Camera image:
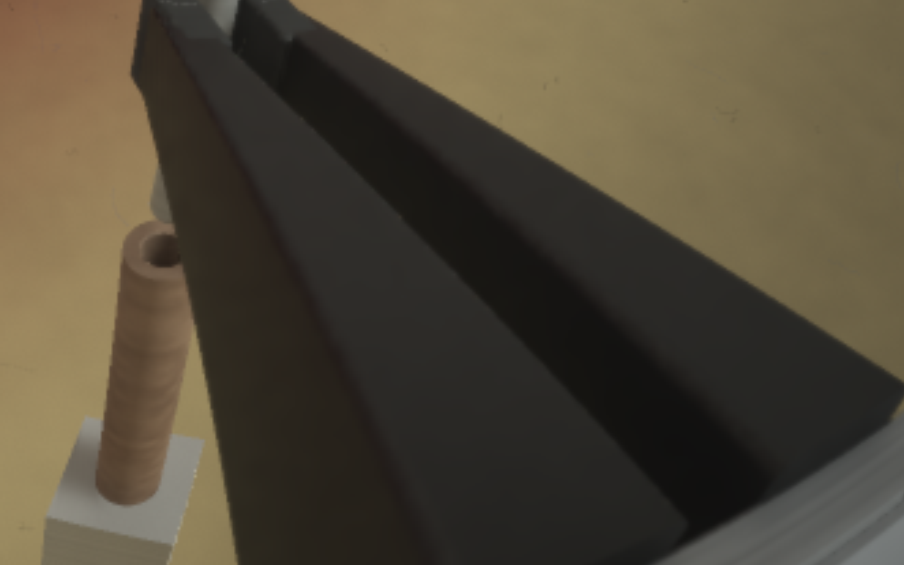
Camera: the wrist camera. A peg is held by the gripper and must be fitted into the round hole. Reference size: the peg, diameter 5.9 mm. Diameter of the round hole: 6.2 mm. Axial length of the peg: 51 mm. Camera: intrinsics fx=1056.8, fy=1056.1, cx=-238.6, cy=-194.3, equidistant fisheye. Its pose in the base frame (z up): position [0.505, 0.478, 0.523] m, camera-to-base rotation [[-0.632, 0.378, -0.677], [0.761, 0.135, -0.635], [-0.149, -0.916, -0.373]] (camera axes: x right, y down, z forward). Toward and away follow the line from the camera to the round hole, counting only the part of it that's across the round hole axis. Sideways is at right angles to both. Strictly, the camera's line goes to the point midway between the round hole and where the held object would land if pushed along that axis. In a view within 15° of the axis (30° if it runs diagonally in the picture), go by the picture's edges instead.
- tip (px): (167, 219)
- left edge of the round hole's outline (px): (141, 247)
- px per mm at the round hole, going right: 7.4
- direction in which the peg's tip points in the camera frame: [0.00, 0.96, 0.28]
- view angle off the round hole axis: 43°
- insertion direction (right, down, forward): [0.15, 0.92, 0.37]
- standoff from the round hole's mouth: 2.9 mm
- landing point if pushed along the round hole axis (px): (165, 233)

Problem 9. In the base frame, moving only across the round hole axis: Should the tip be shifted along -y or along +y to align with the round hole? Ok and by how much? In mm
0.9 mm +y

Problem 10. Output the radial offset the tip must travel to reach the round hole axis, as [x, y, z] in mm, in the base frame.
[2.6, 0.9, 0.0]

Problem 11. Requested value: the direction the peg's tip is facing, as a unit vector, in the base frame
[0.18, -0.05, -0.98]

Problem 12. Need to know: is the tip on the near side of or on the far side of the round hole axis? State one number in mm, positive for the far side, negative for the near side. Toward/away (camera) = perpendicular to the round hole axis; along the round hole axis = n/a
2.8

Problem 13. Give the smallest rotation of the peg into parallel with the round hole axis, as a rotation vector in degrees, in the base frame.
[3, 10, 0]

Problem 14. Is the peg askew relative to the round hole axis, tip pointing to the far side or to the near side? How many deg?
9° to the near side

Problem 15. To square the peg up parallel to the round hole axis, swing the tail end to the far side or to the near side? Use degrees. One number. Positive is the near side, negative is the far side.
9
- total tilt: 10°
